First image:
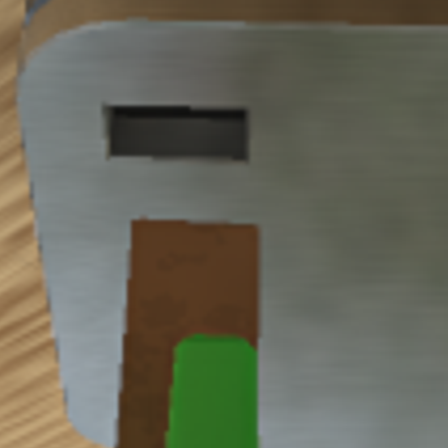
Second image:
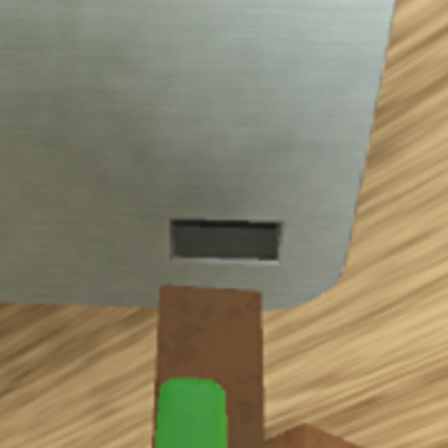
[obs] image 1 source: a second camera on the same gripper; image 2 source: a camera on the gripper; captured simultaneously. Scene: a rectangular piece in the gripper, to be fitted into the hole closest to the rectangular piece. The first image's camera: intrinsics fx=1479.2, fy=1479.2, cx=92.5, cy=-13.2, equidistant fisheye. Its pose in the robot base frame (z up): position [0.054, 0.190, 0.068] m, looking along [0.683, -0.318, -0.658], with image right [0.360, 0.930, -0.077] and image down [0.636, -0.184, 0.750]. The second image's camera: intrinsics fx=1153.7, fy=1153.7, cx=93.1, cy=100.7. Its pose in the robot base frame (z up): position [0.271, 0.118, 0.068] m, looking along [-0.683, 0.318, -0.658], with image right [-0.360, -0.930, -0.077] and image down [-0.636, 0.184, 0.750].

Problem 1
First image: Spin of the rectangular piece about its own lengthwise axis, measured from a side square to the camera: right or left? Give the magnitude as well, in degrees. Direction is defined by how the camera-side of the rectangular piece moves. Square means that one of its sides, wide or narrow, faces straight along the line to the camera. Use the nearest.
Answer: right, 1°

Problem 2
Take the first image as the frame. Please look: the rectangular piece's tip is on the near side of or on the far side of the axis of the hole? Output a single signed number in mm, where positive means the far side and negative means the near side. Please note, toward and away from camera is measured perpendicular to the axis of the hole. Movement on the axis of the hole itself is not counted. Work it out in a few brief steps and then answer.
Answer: The first image: tip at (195, 237), hole at (177, 135)
The second image: tip at (208, 300), hole at (225, 242)
Let g be the gap along the axis, d the offset away from the first image's camera, and s the offset to the right in the first image
s ≈ 2.1 mm
In the first image it looks 9.1 mm out along the axis: 0.81 g + 0.58 d - 0.01 s = 9.1
In the second image it looks 6.6 mm out along the axis: 0.82 g - 0.57 d - 0.03 s = 6.6
Solving: g = 9.7 mm, d = 2.2 mm
=> 2.2

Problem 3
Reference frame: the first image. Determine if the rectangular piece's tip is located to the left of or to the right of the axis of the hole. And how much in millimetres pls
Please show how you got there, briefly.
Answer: Tip at (195, 237), hole at (177, 135)
Gap along the axis ≈ 9.6 mm
Pushed straight in, it lands at (198, 150)
Its miss has a component of 22.2 px right
Scale that way ≈ 10.7 px/mm
Offset = 22.2 / 10.7 = 2.1 mm
=> right, 2.1 mm
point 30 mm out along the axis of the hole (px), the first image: (160, 431)
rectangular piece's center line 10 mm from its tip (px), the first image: (190, 334)
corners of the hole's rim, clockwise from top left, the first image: (105, 106), (247, 110), (245, 163), (110, 159)
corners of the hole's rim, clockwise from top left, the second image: (172, 220), (282, 223), (277, 263), (172, 259)
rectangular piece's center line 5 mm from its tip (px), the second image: (208, 339)
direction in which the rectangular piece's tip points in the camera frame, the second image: [0.08, -0.75, 0.66]
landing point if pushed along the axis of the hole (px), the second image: (209, 230)
